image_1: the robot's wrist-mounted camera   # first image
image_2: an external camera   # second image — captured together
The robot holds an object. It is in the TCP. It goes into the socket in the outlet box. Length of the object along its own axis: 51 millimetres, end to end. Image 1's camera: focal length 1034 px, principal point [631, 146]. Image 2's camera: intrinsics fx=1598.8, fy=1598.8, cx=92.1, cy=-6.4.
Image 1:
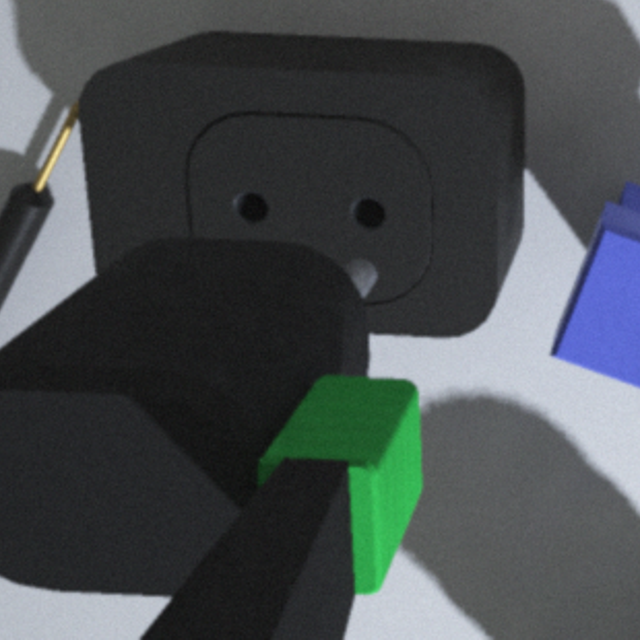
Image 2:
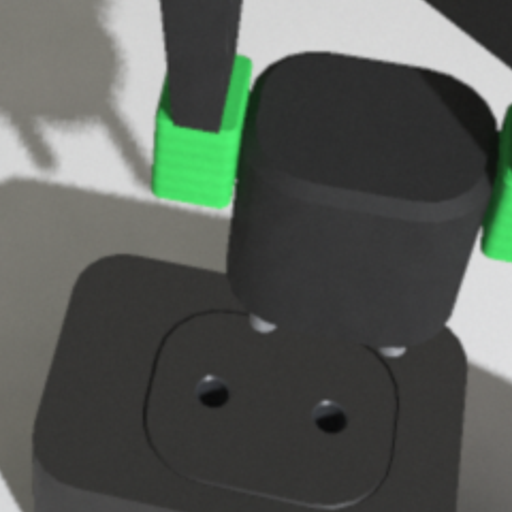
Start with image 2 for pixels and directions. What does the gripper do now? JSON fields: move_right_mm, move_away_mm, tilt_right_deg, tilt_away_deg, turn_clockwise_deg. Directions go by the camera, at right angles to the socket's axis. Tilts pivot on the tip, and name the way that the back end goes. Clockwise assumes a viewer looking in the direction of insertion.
{"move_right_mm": -6.1, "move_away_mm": -0.2, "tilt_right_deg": 0, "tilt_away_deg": 1, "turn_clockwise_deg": 1}
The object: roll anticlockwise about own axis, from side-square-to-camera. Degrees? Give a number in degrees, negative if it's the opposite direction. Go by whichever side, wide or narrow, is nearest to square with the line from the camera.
4
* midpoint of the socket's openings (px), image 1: [309, 210]
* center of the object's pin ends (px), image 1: [293, 269]
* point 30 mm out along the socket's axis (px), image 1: [232, 284]
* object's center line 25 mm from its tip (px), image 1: [216, 357]
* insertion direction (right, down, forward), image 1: [0.04, -0.27, 0.96]
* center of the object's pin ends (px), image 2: [326, 332]
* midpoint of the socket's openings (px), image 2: [271, 404]
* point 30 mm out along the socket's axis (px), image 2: [290, 302]
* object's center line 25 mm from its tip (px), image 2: [347, 239]
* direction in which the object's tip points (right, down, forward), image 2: [0.00, 0.67, 0.74]
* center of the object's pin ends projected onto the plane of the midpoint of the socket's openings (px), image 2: [309, 412]
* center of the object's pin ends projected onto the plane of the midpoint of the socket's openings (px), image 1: [347, 212]
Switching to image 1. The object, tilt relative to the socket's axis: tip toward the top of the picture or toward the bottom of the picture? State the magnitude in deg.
1 degree up
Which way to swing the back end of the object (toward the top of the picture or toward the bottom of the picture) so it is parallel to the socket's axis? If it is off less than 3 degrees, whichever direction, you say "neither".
neither
